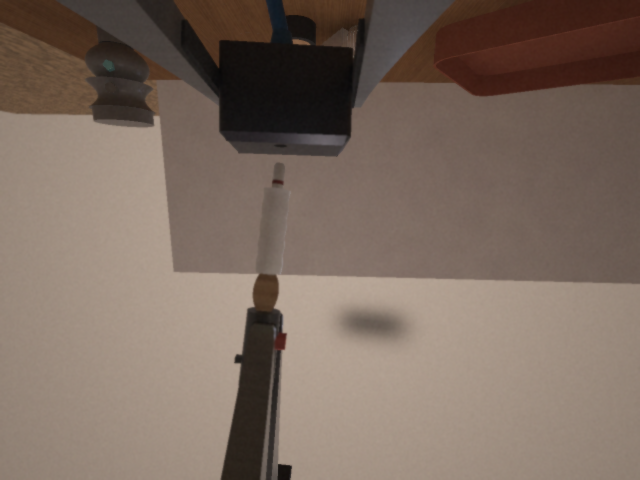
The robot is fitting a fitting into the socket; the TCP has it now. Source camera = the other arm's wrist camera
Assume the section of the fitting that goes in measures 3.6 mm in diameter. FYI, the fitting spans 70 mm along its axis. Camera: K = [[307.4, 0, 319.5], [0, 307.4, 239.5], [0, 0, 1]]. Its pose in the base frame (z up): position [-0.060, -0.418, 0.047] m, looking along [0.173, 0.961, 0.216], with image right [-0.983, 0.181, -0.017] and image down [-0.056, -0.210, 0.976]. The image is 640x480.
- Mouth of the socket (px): (280, 145)
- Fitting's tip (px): (279, 163)
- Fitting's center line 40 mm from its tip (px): (266, 289)
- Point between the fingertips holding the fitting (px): (268, 317)
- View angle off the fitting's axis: 76 degrees
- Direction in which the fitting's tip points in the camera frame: [0.10, -0.99, 0.02]
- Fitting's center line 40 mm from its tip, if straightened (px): (278, 288)
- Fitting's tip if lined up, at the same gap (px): (280, 164)
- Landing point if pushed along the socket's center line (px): (280, 144)
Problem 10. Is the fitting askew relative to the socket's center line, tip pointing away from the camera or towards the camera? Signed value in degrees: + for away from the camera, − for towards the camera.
5
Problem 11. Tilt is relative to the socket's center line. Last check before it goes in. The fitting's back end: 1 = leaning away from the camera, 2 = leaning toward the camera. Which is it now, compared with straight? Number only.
2
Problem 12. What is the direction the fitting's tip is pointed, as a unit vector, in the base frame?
[-0.04, 0.25, -0.97]
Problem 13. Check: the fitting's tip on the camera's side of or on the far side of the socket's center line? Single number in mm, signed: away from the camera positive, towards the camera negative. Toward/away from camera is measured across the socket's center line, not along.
-1.4
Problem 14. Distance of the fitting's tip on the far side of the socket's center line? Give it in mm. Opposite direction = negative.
-1.4
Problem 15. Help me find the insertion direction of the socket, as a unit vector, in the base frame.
[0.02, 0.14, -0.99]
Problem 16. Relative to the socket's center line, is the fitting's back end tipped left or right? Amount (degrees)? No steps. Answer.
Left, 5 degrees
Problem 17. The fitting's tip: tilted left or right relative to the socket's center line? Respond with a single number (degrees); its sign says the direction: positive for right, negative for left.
5
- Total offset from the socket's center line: 1.4 mm
